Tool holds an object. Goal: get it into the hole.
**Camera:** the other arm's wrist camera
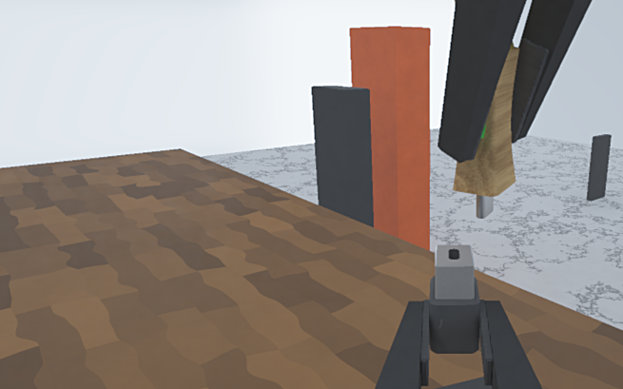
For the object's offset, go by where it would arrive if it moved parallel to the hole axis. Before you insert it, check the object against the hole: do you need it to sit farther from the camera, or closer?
Closer

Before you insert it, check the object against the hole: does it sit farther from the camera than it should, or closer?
Farther

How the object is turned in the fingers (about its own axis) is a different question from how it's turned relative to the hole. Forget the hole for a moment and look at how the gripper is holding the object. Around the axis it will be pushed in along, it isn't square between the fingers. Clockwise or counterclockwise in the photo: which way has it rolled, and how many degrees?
counterclockwise, 11.5 degrees

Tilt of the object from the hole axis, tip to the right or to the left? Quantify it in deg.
Right, 0.9°

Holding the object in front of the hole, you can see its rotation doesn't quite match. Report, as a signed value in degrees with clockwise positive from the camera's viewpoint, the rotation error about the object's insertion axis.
+29.4 degrees

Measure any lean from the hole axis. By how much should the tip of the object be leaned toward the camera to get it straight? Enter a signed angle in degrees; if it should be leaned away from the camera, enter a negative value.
5.2°

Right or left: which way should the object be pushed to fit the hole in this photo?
It should be pushed to the left.
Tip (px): (484, 213)
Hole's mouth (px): (454, 254)
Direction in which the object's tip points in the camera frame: [0.03, 0.92, 0.39]
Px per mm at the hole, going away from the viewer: 1.5
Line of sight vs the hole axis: 68.4°

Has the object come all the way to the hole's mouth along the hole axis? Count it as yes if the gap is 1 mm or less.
No
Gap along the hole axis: 8.1 mm
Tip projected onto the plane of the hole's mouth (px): (484, 242)
